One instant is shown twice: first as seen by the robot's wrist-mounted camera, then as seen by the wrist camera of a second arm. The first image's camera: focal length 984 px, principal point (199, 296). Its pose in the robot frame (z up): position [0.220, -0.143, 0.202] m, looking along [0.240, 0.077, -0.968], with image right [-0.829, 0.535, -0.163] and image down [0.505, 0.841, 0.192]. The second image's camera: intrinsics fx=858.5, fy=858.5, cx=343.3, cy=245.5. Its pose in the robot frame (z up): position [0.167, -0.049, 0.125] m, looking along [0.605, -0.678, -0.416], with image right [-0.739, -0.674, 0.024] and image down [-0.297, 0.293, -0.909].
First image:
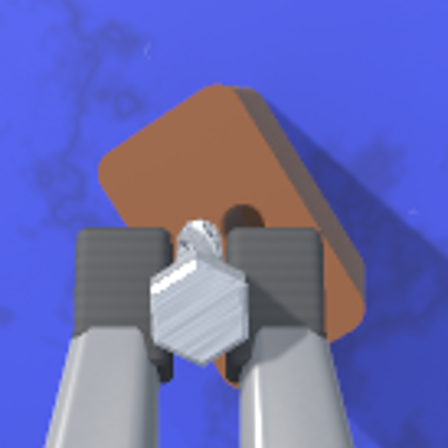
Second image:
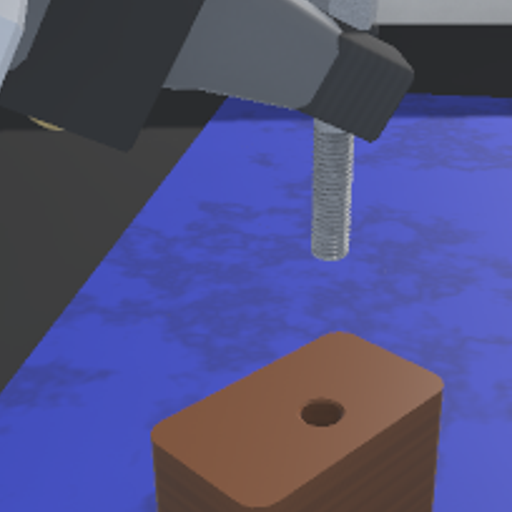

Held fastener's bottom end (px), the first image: (199, 240)
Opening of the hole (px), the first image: (243, 227)
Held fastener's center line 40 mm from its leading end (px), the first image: (199, 308)
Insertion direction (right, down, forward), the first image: [0.16, -0.19, 0.97]
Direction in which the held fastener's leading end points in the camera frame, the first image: [0.00, -0.22, 0.97]
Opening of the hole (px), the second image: (321, 412)
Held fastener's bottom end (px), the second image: (329, 251)
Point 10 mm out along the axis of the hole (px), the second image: (321, 360)
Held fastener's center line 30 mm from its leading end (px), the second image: (336, 69)
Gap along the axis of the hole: 28.1 mm
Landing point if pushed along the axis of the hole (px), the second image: (327, 401)
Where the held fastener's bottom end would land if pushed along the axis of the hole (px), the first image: (226, 217)
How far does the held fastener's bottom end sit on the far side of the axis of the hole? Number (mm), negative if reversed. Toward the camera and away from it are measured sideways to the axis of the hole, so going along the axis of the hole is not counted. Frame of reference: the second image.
3.1
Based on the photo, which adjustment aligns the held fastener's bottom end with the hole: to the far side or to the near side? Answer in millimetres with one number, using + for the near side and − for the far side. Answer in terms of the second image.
3.1
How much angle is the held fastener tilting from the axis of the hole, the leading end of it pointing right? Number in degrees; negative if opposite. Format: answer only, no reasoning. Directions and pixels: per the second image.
-1
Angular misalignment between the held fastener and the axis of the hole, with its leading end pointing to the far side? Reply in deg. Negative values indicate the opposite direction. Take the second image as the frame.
9
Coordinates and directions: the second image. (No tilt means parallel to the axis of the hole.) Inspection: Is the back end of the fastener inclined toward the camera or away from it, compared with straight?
The back end is inclined 9° toward the camera.
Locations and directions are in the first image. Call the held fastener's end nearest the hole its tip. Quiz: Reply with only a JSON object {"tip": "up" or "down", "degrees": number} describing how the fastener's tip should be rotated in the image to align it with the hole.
{"tip": "down", "degrees": 2}
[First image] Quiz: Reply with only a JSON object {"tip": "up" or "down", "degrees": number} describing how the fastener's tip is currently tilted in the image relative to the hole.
{"tip": "up", "degrees": 2}
